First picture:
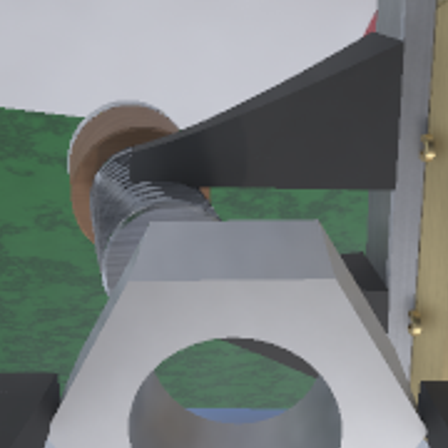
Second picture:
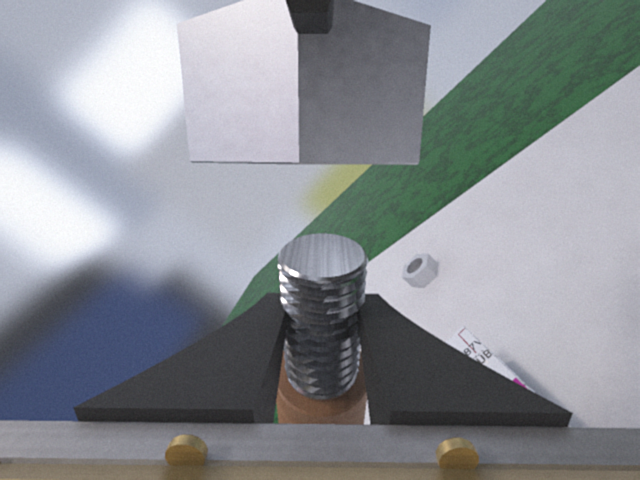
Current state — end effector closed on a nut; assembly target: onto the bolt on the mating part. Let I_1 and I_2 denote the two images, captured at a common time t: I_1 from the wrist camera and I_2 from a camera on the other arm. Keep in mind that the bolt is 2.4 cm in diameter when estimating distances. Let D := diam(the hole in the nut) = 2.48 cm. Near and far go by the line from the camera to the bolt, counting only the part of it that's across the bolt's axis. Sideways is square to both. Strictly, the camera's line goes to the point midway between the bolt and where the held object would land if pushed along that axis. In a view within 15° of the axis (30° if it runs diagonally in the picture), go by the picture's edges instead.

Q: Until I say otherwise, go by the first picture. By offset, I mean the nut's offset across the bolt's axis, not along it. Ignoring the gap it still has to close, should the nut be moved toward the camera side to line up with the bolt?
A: Yes
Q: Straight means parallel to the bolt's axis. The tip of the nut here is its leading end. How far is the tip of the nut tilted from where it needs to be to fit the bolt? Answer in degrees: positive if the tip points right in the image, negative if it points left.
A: +13°
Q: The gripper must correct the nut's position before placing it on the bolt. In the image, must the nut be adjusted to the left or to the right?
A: To the left
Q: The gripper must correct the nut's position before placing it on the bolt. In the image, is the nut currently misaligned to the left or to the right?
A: To the right
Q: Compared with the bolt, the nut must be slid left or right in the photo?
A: Left
